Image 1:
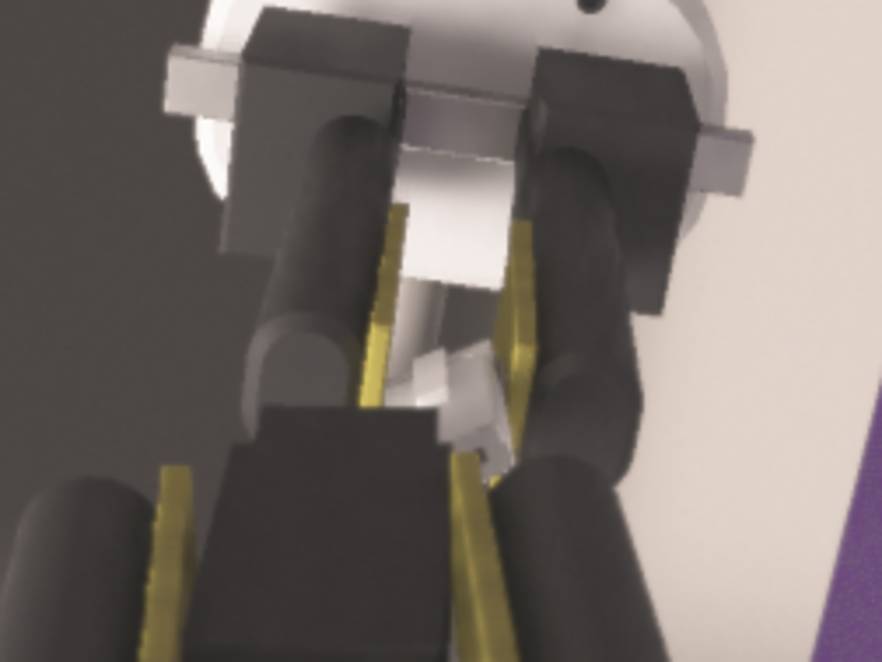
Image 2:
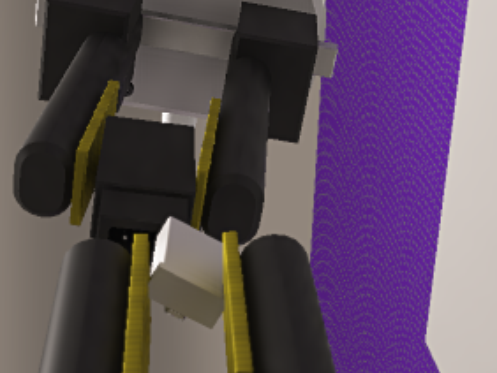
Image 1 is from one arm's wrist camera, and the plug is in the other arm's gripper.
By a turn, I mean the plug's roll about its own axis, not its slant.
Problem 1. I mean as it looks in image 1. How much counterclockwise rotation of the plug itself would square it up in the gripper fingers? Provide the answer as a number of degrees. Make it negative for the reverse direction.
-30.4
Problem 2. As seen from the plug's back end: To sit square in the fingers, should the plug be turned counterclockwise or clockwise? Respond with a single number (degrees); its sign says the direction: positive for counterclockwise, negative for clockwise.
+30.4
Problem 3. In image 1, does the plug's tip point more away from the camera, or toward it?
Toward
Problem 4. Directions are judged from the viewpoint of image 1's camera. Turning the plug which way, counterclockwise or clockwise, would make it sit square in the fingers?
Clockwise
